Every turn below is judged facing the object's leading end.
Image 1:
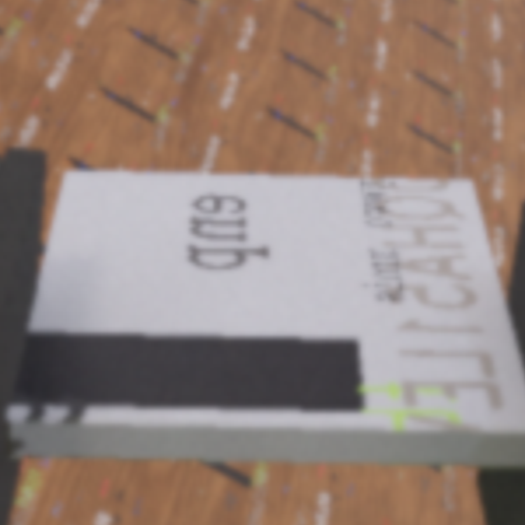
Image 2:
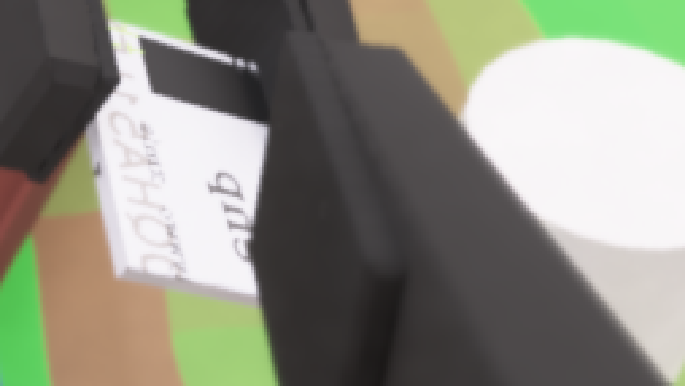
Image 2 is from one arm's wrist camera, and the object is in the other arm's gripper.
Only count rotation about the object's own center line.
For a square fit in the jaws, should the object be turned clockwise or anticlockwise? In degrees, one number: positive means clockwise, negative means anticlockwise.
-5
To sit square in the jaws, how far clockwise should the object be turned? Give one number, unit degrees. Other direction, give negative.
-5
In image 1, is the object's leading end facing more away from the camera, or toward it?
away
